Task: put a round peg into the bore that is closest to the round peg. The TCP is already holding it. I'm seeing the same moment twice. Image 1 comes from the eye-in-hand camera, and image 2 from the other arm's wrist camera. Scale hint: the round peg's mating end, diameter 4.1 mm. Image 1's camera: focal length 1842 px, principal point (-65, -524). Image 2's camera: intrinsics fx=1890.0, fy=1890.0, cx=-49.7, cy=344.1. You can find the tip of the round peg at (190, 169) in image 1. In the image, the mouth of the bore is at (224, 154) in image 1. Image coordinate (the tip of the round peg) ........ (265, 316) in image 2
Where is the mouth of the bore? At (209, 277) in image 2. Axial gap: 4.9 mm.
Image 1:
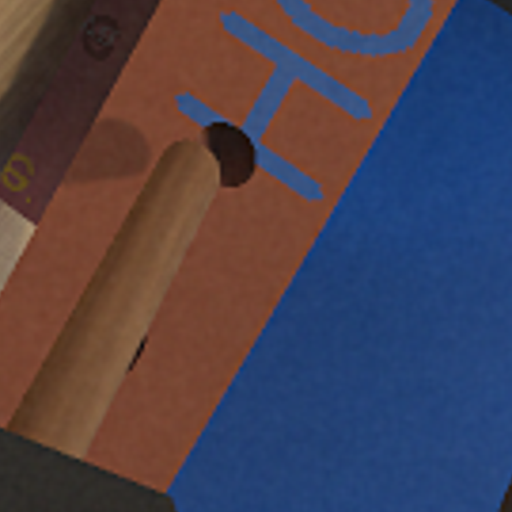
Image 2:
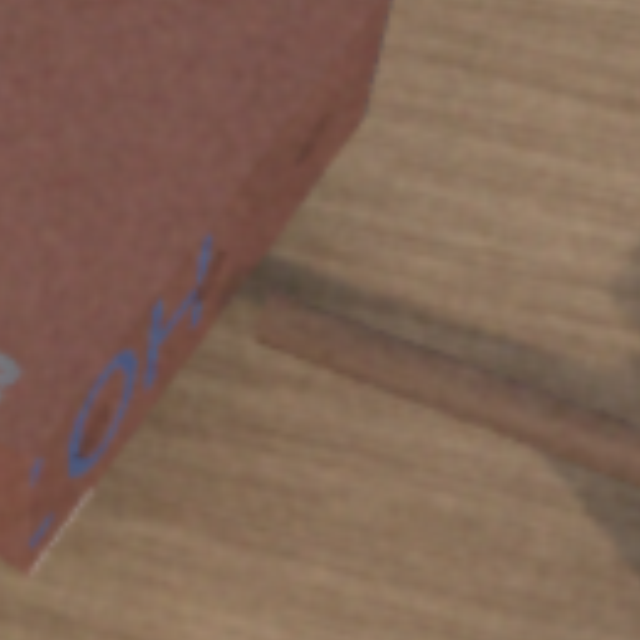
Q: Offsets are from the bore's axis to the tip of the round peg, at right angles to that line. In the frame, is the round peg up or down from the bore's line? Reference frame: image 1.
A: It's up from the line in the frame.
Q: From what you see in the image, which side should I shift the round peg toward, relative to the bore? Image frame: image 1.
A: The right
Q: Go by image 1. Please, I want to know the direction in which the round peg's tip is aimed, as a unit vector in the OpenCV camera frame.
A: [0.38, -0.13, 0.91]
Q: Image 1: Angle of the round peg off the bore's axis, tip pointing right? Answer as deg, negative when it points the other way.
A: -1
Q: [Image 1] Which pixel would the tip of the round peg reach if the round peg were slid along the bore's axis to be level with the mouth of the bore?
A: (209, 143)
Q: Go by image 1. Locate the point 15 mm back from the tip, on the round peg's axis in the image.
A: (125, 291)
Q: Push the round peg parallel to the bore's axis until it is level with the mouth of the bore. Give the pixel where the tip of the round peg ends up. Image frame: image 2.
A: (208, 287)
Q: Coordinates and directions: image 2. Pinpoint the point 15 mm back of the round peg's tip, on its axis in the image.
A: (458, 388)
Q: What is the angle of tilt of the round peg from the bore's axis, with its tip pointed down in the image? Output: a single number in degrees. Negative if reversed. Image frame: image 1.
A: -6
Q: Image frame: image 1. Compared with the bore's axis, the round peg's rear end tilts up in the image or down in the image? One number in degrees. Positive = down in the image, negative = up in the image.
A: 6
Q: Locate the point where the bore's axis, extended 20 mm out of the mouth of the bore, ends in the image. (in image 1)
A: (139, 277)
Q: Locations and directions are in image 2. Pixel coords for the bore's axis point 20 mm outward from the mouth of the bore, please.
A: (452, 401)
